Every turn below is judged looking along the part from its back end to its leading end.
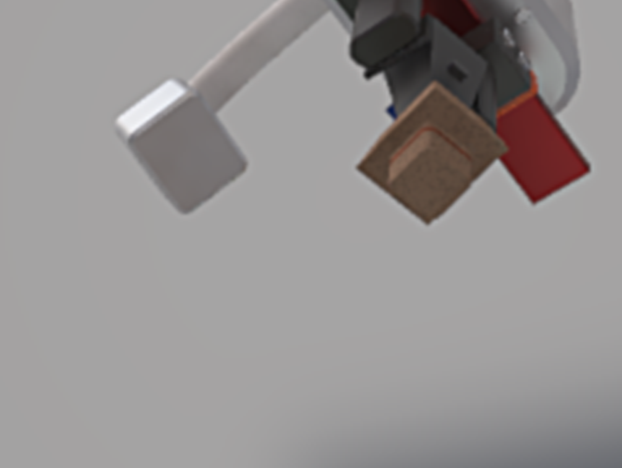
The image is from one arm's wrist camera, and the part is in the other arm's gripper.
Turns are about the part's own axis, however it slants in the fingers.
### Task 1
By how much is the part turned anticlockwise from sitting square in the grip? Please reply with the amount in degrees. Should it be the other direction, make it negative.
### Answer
-13.1
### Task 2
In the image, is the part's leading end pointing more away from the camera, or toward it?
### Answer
Toward
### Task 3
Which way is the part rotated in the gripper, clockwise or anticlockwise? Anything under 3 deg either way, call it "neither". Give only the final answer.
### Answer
Clockwise
